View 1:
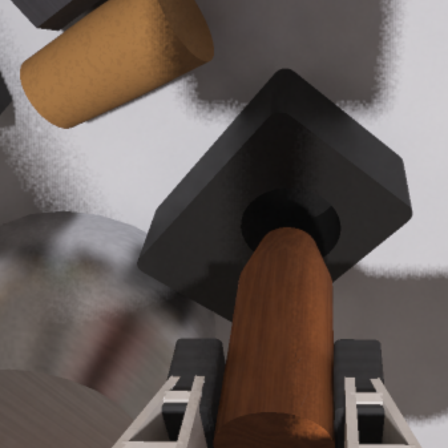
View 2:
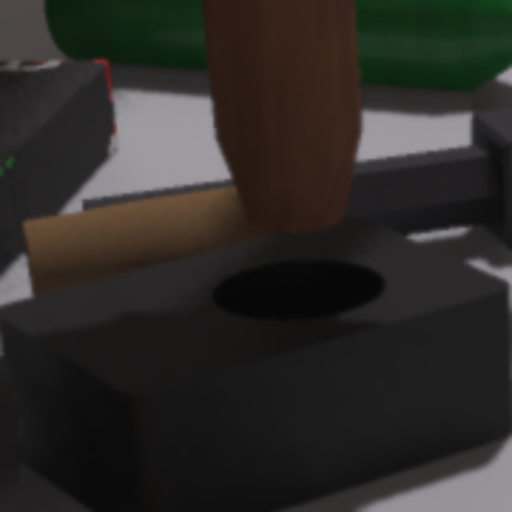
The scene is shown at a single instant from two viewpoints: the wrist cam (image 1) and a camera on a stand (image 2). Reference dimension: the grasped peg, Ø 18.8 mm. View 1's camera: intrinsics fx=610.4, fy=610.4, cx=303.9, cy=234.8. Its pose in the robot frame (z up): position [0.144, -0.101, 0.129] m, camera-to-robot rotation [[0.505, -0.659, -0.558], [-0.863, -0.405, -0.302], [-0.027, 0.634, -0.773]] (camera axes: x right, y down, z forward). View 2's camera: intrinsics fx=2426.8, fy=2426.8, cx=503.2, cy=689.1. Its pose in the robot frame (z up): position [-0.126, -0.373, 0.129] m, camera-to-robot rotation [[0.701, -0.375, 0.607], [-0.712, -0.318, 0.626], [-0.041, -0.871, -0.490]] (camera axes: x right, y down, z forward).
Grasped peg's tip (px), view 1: x=288, y=249
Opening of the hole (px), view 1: x=290, y=228
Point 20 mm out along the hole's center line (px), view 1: x=286, y=290
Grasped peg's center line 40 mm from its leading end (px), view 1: x=276, y=409
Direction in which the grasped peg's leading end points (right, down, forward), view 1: [0.03, -0.63, 0.77]
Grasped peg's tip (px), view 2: x=296, y=217
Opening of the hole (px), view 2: x=298, y=289
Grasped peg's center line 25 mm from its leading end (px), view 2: x=279, y=22
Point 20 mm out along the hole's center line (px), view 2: x=285, y=138
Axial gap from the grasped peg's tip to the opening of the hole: 9.1 mm
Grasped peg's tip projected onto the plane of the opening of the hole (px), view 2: x=302, y=284
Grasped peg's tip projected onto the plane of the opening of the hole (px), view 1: x=290, y=223

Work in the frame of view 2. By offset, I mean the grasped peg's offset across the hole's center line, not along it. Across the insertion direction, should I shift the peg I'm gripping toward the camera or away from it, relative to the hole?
I should shift it toward the camera.

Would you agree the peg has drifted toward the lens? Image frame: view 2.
No

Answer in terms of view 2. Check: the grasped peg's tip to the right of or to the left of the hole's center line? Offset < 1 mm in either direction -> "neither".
neither
